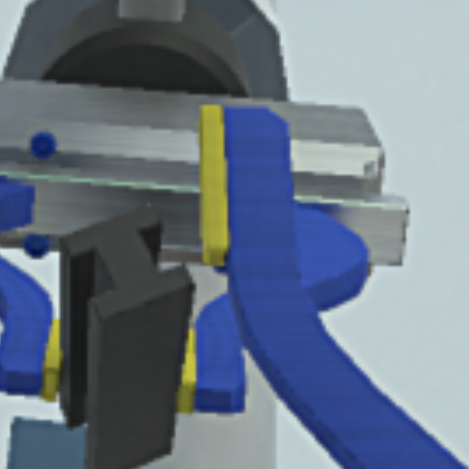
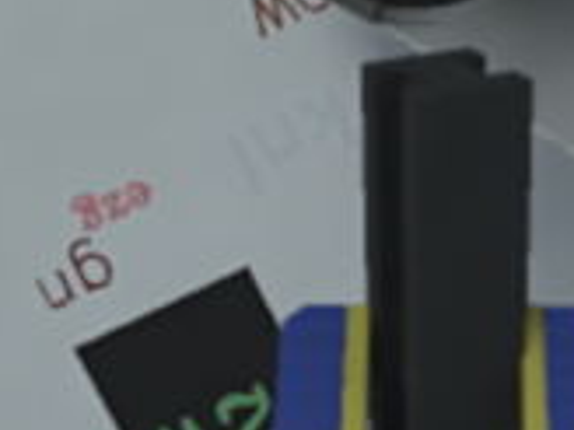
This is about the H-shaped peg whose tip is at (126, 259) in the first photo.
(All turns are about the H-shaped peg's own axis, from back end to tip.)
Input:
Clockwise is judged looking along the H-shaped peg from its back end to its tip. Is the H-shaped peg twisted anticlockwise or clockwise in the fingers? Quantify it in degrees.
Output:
Clockwise, 29°

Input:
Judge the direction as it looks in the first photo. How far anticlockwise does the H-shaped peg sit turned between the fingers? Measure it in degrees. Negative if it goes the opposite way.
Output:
29

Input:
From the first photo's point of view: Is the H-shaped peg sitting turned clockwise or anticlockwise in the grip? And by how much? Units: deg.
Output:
Anticlockwise, 29°

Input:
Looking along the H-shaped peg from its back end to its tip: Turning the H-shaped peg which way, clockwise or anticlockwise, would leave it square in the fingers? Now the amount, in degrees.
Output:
Anticlockwise, 29°
